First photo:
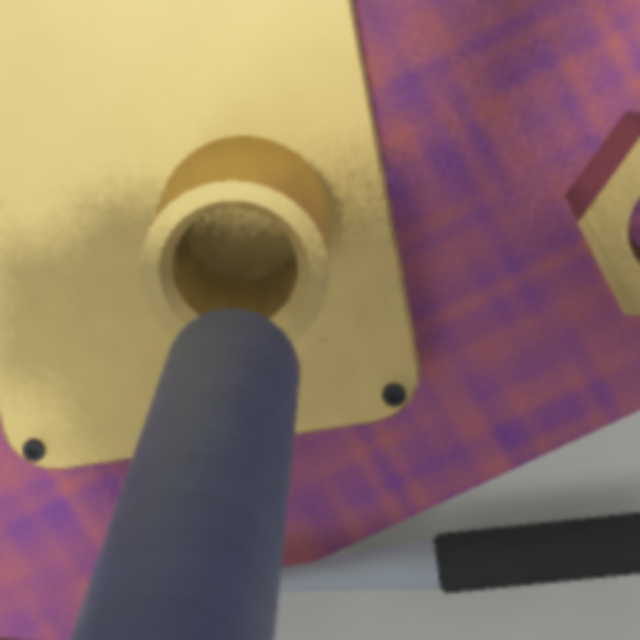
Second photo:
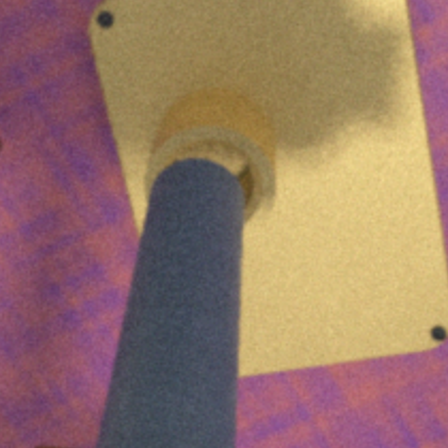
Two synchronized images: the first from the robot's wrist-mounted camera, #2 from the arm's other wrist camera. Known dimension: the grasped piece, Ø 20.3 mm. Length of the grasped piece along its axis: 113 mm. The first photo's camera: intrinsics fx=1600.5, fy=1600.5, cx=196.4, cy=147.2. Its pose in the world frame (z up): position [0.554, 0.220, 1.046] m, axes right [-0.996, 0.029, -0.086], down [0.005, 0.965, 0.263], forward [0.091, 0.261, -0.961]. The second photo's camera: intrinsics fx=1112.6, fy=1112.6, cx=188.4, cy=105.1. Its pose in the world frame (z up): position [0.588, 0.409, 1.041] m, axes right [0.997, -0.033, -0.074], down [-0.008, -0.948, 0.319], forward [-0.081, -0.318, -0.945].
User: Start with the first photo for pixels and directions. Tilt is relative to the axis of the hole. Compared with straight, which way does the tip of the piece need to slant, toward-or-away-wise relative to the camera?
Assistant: Toward the camera

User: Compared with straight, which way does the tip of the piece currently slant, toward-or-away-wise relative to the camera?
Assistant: Away from the camera
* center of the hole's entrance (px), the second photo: (209, 188)
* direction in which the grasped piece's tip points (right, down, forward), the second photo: [0.06, -0.37, 0.93]

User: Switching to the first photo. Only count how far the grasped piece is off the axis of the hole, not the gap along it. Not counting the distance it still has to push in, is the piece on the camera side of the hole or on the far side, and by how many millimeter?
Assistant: On the far side, 7 mm.

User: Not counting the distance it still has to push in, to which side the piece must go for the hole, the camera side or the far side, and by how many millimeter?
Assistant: To the camera side, 7 mm.
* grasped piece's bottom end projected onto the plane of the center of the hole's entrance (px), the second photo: (203, 159)
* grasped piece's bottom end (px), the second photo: (196, 201)
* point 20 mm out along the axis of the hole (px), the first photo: (225, 317)
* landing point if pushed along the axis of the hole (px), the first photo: (242, 314)
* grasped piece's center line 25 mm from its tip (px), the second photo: (189, 260)

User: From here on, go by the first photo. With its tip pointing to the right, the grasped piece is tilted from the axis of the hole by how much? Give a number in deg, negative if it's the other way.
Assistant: +1

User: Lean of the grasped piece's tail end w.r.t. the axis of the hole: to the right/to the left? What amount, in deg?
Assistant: left, 1 degree
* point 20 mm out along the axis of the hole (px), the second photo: (204, 223)
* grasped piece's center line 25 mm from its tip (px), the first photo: (218, 437)
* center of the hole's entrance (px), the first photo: (234, 272)
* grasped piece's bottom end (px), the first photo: (232, 373)

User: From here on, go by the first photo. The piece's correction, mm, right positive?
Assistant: -3 mm

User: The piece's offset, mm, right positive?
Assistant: 3 mm

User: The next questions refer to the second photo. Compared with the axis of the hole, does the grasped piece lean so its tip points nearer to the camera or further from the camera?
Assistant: nearer
